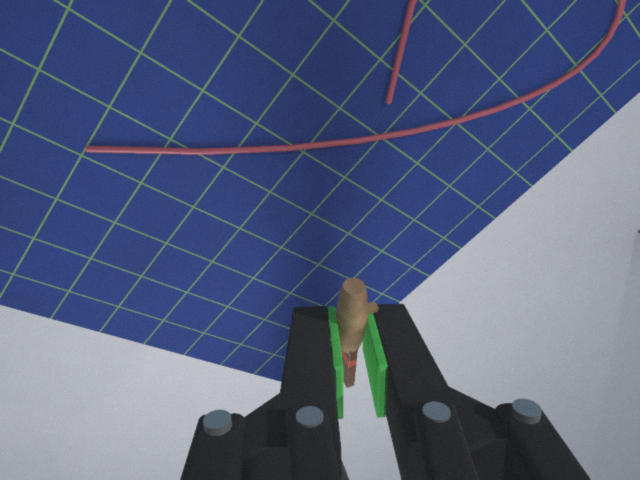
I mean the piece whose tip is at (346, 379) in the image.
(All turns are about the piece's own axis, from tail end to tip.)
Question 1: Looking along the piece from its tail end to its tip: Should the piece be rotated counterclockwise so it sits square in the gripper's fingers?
No

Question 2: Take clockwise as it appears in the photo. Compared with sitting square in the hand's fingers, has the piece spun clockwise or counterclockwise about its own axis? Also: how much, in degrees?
Counterclockwise, 19 degrees
